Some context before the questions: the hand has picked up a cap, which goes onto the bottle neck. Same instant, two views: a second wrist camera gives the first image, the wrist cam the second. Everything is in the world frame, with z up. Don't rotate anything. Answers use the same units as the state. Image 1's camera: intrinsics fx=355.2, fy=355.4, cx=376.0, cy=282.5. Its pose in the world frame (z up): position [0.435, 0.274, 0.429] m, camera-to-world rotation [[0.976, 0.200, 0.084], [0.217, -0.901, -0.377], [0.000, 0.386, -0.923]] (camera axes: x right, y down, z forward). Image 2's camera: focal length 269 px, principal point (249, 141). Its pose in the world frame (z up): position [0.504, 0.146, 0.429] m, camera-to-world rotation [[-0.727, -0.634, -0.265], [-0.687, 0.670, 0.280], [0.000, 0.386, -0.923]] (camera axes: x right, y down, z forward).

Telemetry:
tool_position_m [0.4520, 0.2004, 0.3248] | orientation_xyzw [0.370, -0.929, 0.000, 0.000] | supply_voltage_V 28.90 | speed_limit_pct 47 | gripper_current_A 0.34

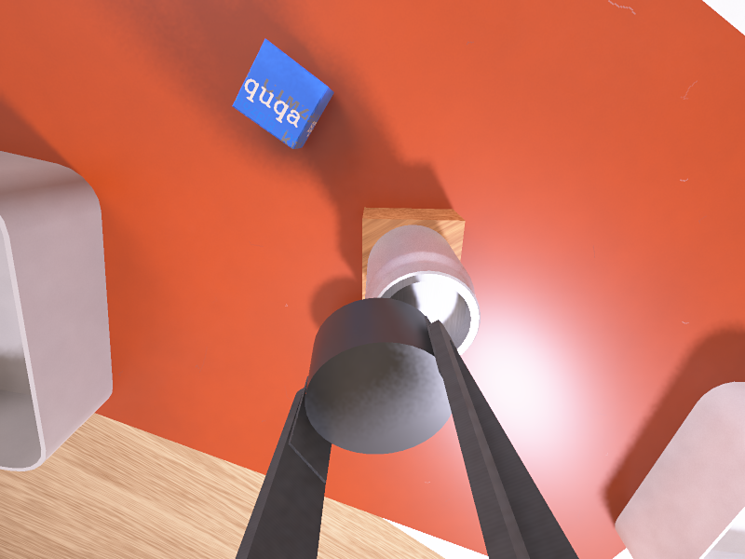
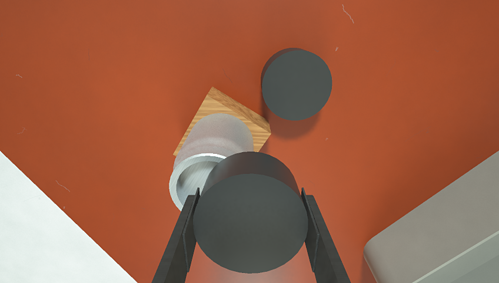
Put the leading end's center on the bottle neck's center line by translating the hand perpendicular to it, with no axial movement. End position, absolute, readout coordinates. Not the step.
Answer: [0.4675, 0.2142, 0.3248]
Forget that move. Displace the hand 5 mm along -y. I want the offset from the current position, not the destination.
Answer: [0.0000, -0.0050, 0.0000]
